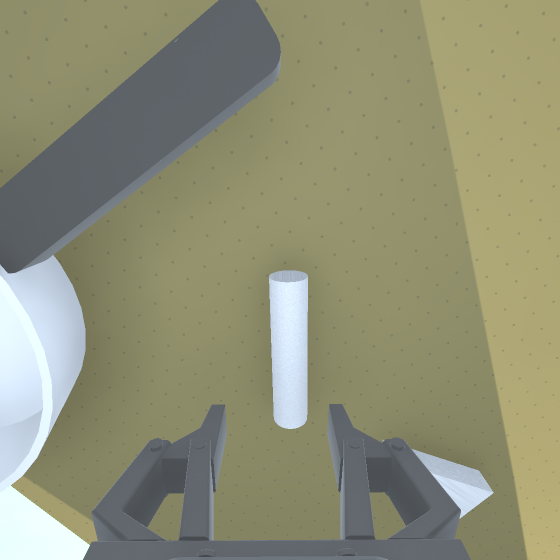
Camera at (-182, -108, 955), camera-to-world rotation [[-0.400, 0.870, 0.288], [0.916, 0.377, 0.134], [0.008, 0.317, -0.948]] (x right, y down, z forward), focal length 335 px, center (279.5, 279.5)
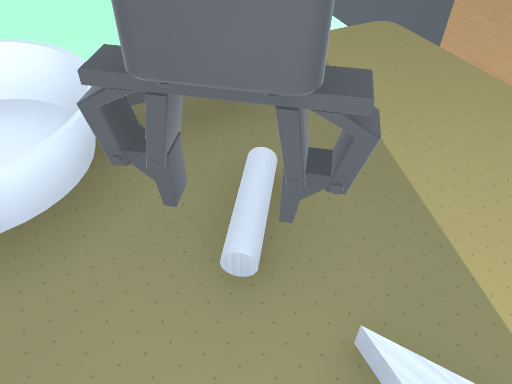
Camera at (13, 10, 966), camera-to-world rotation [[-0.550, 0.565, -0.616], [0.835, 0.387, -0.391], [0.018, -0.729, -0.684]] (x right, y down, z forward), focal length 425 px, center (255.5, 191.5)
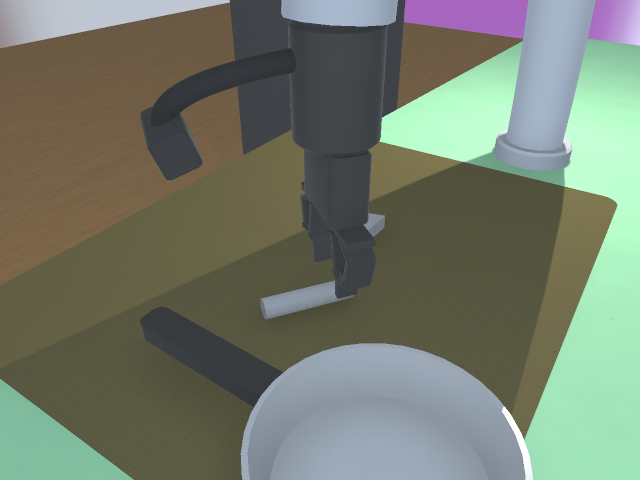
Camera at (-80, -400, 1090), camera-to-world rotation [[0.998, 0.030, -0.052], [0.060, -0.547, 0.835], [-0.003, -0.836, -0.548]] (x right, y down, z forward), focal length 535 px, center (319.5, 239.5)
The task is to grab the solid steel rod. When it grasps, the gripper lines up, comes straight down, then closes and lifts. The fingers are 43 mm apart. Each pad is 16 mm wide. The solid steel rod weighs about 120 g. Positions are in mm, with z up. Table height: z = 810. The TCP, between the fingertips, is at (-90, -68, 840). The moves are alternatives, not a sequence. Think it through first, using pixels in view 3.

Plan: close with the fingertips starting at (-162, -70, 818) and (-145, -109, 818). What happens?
Open fingertips: (243, 295) and (256, 329)
Their height above the table: 8 mm
Way in: clear.
Between the pads: nothing. They close 2 mm to the side of it.
Answer: The fingers miss it, and close on air.

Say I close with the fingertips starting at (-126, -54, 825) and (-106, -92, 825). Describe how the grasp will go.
Open fingertips: (290, 278) and (310, 309)
Their height above the table: 15 mm
Way in: clear.
The fingers overlap it by 2 mm from their tips.
They meet a corner or a slope.
That's too steep for friction to hold.
Answer: It slips out of the fingers as they lift.

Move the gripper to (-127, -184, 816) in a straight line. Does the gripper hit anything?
Path of the gripper's tip: (334, 275) to (267, 415)
Height above the table: 30 mm to 6 mm
After 60 mm, a finger hits the pan at (335, 348).
Answer: Yes
